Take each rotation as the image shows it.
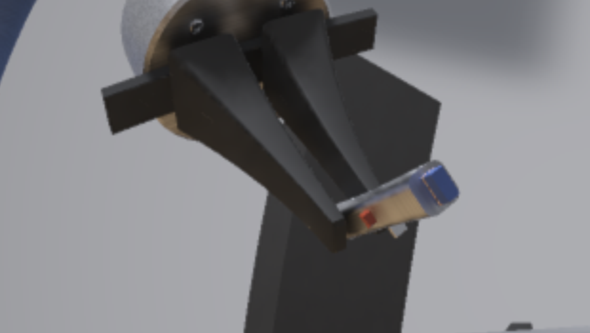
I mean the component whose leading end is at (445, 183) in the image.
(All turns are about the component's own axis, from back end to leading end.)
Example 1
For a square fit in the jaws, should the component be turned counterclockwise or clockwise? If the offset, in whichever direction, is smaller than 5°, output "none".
Clockwise
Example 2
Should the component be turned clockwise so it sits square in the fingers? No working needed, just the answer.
Yes
